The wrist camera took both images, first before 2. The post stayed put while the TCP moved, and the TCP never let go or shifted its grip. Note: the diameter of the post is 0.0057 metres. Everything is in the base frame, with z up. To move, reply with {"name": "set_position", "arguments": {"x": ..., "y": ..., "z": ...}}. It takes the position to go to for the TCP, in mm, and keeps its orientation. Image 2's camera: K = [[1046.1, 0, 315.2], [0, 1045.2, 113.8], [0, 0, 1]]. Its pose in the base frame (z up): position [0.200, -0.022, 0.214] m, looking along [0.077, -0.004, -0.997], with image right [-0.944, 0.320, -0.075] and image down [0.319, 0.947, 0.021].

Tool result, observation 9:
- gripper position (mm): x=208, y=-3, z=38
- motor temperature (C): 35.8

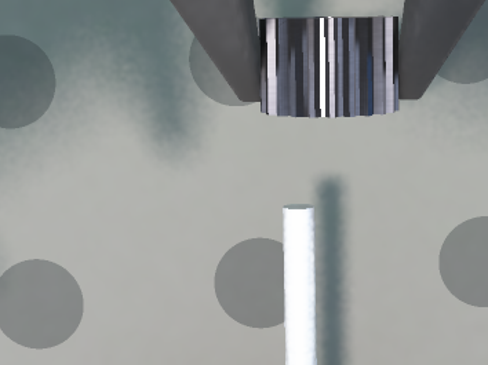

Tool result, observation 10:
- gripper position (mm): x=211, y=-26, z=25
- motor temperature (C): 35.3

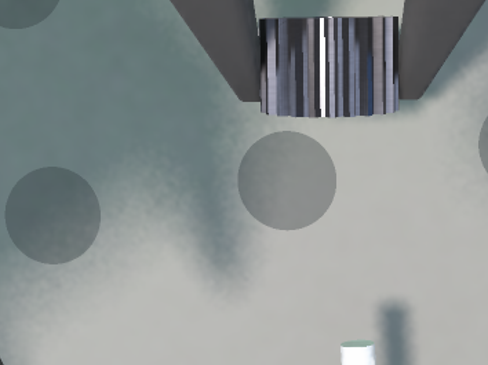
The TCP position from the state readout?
x=211, y=-26, z=25
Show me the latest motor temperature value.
35.3 C
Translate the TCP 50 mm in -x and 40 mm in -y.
{"name": "set_position", "arguments": {"x": 161, "y": -66, "z": 25}}
